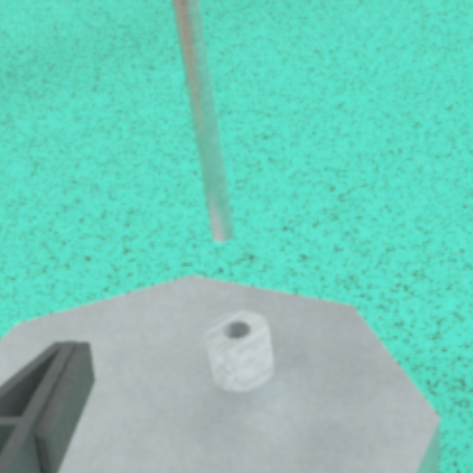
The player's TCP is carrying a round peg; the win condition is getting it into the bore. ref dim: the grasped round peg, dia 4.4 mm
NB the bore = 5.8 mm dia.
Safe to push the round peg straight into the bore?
Yes. It's lined up and straight, so push it straight in.
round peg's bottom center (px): [223, 235]
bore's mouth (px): [236, 330]
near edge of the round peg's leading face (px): [224, 241]
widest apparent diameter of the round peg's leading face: 23 px
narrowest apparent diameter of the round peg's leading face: 12 px
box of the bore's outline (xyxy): [222, 321, 250, 338]
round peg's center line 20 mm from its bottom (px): [207, 137]
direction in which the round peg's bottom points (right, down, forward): [0.06, 0.77, 0.64]
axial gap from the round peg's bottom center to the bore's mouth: 22 mm
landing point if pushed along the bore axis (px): [238, 329]
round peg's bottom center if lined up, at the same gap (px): [221, 236]
